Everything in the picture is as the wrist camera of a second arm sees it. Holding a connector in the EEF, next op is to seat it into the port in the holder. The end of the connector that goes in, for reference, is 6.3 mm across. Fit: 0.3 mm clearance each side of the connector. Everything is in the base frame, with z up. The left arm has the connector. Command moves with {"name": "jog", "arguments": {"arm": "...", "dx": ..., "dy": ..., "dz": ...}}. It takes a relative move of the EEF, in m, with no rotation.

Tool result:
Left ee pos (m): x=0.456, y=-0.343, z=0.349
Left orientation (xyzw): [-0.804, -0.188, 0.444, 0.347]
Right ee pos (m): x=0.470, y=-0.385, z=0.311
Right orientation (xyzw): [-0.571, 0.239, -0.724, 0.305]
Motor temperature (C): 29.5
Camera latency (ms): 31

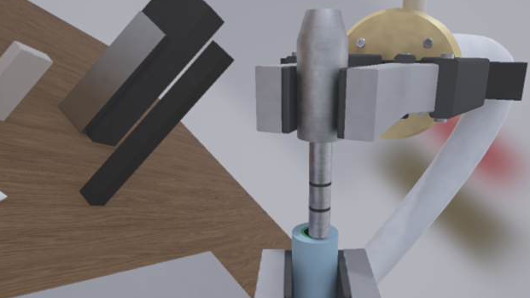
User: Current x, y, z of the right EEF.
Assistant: x=0.470, y=-0.385, z=0.311
